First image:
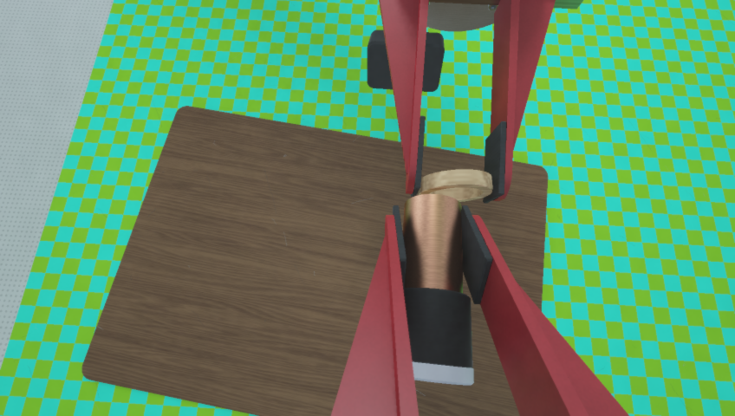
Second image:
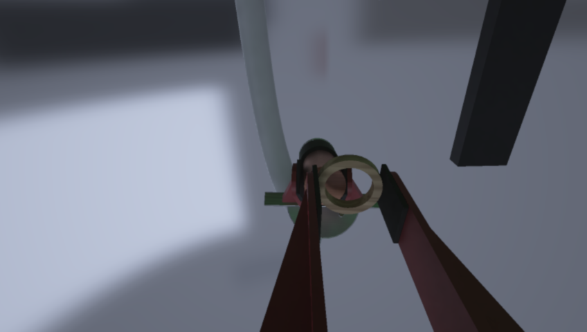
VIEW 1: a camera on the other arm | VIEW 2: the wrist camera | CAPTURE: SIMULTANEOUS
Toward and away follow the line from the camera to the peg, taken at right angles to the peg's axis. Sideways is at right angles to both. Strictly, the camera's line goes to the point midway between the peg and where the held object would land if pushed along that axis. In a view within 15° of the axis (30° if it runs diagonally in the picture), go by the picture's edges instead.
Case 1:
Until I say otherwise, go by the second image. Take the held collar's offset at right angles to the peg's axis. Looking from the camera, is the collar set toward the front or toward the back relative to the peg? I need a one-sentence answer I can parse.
It is set toward the front.
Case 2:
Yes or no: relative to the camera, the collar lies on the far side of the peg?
No
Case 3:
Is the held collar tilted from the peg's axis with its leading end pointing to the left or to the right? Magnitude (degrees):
Right, 10°
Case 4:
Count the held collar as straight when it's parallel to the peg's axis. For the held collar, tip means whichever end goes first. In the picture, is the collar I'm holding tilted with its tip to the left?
No
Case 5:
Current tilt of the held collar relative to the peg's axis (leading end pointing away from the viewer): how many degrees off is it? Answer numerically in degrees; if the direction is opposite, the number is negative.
-9
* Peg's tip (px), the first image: (432, 206)
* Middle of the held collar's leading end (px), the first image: (454, 194)
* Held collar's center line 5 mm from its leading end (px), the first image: (453, 183)
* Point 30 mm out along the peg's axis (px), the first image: (433, 143)
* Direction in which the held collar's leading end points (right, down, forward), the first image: [0.01, 0.98, -0.21]
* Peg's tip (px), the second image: (325, 186)
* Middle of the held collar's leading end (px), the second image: (347, 181)
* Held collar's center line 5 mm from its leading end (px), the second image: (348, 187)
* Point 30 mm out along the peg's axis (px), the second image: (332, 212)
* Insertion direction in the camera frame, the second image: [0.02, -0.30, 0.95]
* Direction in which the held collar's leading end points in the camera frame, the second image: [0.11, -0.50, 0.86]
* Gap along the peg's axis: 9.0 mm
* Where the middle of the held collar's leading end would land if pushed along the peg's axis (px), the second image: (344, 175)
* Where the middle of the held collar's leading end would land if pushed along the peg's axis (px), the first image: (454, 214)
